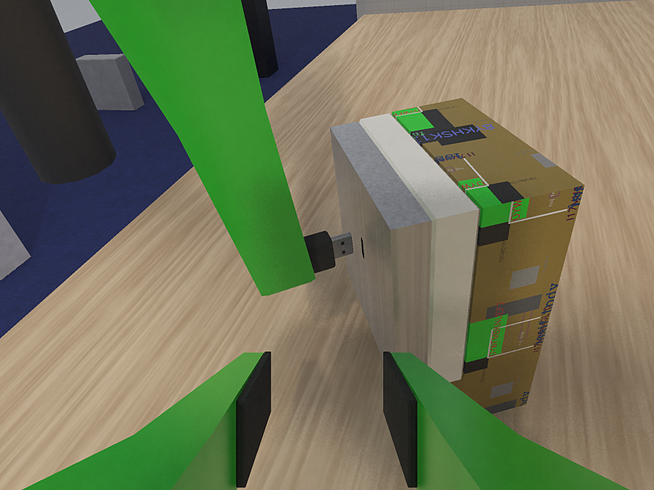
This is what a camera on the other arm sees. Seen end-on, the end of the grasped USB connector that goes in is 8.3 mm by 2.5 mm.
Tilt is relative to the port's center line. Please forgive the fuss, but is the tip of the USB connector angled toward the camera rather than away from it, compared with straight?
No
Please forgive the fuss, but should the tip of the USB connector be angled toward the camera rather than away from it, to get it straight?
Yes
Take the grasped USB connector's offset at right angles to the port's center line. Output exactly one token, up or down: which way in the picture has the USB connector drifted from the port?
up
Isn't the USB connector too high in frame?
Yes
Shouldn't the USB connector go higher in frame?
No
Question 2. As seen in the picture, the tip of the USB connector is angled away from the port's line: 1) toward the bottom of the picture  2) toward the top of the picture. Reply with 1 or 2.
2
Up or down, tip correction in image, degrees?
Down 4°
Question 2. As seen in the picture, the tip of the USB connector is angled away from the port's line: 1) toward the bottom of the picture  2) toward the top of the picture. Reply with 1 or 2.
2
